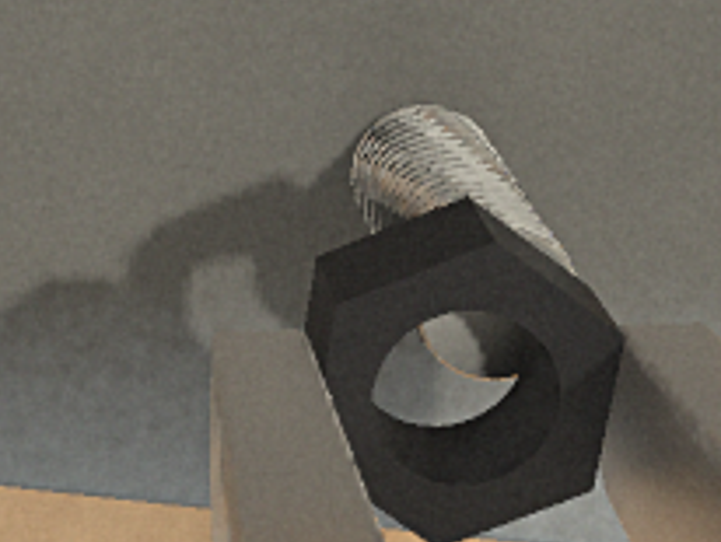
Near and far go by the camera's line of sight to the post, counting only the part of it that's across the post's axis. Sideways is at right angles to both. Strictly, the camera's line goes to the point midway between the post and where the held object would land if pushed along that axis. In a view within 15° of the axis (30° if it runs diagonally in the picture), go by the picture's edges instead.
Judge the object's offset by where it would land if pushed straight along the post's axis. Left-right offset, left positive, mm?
5 mm
